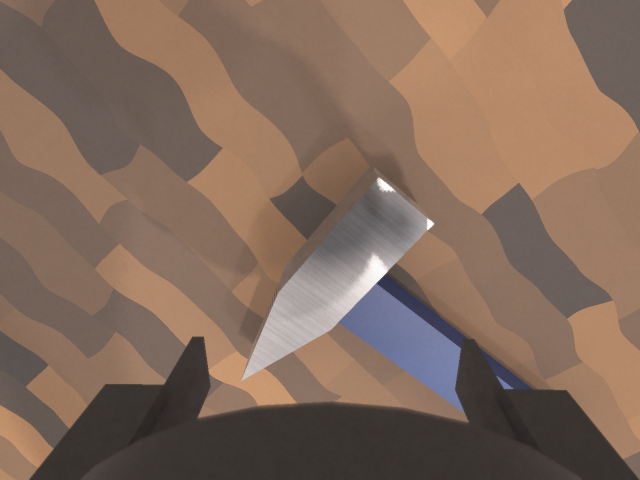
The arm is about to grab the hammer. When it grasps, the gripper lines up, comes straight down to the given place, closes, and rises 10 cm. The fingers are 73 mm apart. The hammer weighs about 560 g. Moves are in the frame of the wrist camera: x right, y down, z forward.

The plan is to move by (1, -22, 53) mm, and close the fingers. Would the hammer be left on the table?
No

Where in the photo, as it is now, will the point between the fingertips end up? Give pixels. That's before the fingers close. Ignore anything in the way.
(329, 272)

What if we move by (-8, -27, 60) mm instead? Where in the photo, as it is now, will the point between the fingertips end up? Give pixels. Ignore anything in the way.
(310, 259)

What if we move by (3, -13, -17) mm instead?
(345, 330)

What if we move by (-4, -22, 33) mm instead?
(317, 274)
